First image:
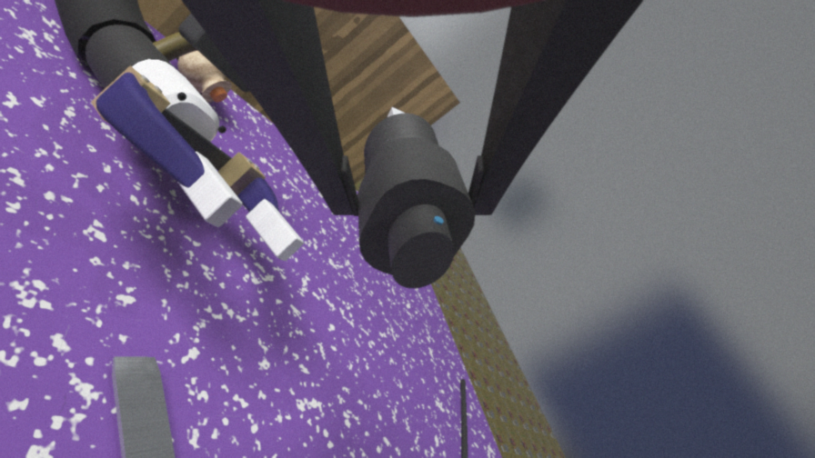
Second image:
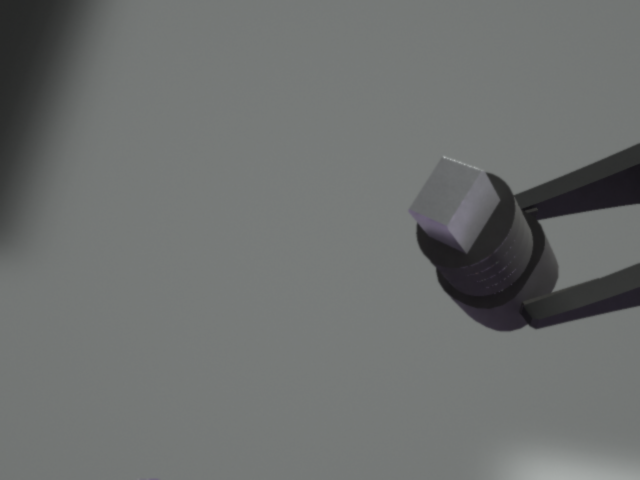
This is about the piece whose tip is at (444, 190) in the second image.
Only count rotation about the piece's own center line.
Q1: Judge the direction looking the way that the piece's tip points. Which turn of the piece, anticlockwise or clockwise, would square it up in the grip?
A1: anticlockwise
